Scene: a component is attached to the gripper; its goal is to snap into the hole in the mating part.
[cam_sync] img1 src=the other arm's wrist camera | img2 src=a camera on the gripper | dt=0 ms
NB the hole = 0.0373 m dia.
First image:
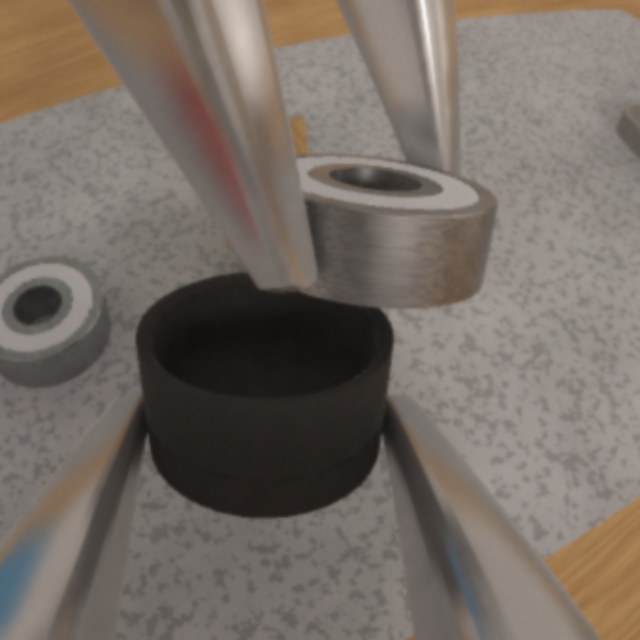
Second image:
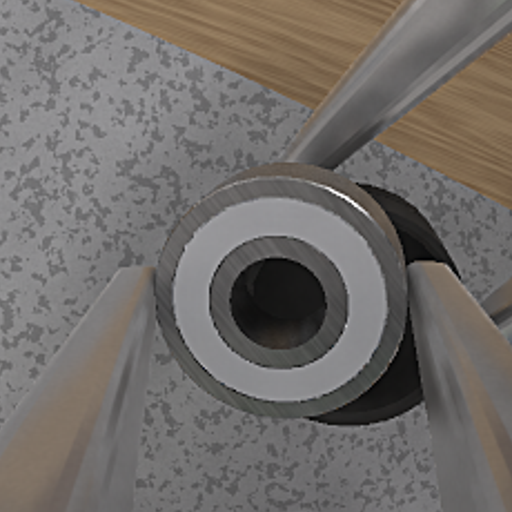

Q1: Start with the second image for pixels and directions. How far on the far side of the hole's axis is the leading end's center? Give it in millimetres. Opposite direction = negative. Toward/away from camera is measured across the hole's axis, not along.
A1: -11.9

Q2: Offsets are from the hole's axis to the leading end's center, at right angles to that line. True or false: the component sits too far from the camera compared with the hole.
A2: False

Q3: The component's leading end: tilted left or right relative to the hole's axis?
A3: Right

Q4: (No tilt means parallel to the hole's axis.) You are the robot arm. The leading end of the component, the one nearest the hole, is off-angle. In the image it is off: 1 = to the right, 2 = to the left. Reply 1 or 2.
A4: 1
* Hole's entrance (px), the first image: (264, 326)
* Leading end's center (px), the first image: (365, 258)
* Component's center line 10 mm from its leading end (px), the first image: (373, 197)
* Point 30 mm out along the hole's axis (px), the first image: (264, 145)
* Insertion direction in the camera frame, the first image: [0.00, 0.81, 0.59]
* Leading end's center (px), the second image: (289, 278)
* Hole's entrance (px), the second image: (351, 321)
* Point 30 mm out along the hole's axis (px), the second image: (358, 394)
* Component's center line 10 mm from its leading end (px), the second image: (280, 298)
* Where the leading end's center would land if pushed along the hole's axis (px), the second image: (291, 257)
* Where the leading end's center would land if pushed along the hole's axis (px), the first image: (360, 324)
